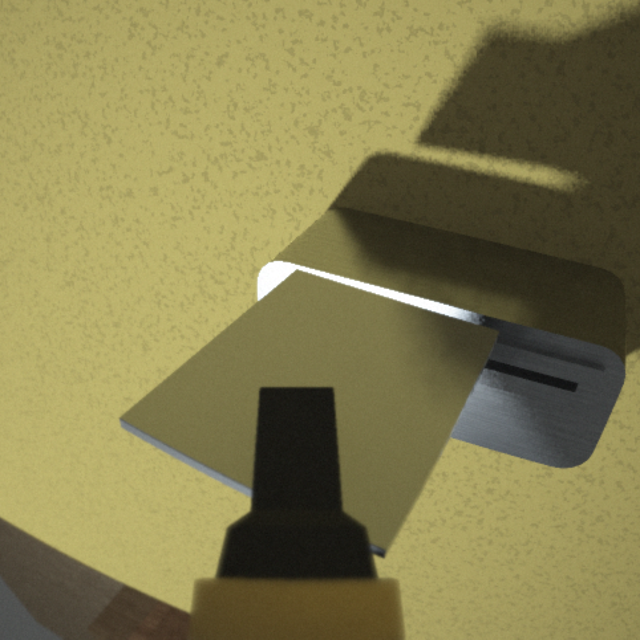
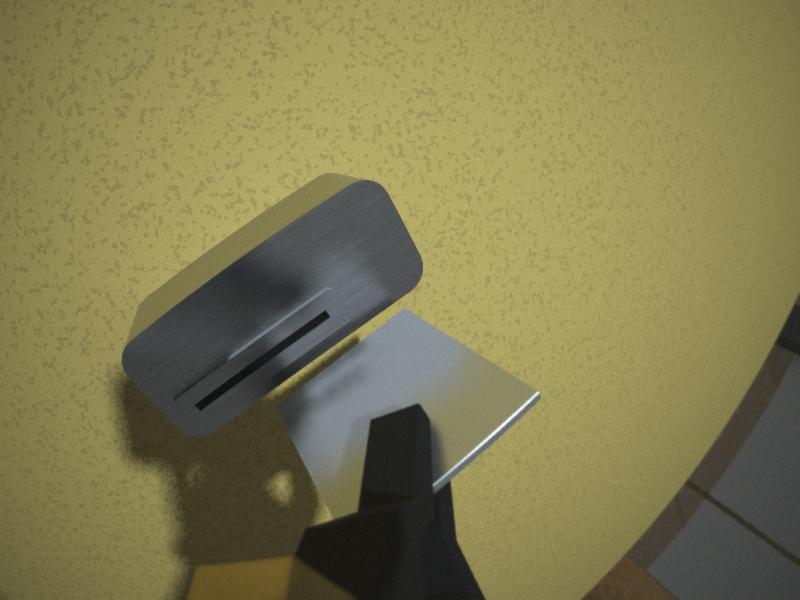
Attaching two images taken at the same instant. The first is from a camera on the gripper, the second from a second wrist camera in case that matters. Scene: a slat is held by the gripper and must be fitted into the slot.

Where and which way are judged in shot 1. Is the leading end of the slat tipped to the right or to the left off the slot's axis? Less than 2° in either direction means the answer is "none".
Right
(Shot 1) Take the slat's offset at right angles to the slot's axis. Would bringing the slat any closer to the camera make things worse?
Yes
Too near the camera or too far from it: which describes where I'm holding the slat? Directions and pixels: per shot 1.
Too near the camera.
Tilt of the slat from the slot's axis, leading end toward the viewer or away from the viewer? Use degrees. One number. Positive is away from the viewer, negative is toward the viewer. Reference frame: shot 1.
-1
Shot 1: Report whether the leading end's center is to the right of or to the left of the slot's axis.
Left
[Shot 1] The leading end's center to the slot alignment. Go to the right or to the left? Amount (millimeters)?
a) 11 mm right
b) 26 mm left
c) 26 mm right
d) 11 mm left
c
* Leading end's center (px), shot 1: x=392, y=302
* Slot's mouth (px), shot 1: x=475, y=360
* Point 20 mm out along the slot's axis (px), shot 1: x=457, y=407
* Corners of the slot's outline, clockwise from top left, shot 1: x=377, y=327, x=578, y=383, x=575, y=392, x=376, y=337
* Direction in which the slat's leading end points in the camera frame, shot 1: [0.51, -0.41, 0.76]
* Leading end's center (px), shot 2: x=342, y=359
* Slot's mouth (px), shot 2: x=260, y=361
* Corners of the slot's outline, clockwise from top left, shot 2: x=194, y=404, x=325, y=309, x=330, y=317, x=200, y=411
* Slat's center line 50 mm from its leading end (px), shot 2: x=412, y=434
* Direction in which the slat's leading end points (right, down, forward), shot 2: [-0.47, -0.28, 0.83]
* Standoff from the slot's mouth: 6 mm
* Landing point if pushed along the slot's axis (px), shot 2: x=337, y=352
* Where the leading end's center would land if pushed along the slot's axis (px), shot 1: x=399, y=292
